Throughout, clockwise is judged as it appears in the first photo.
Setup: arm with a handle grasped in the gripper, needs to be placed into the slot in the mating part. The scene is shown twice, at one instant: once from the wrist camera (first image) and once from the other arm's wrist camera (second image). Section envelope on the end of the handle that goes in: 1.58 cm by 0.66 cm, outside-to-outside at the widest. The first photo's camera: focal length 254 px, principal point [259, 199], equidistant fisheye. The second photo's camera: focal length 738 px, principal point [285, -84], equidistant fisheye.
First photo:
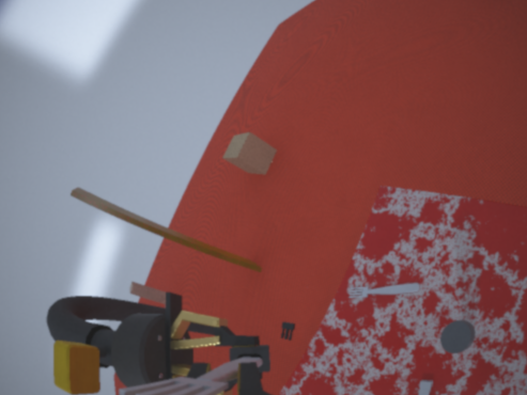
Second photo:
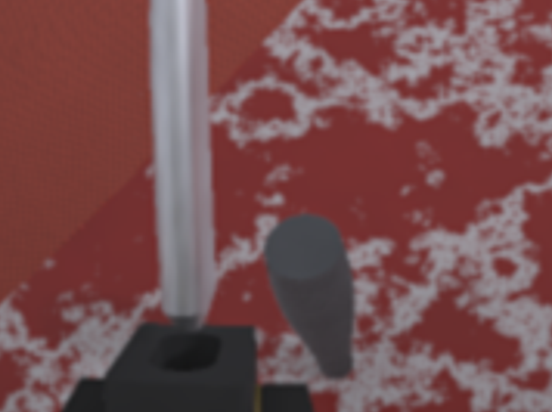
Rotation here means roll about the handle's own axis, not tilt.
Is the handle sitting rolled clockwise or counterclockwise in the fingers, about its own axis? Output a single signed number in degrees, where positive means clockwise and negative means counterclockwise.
4
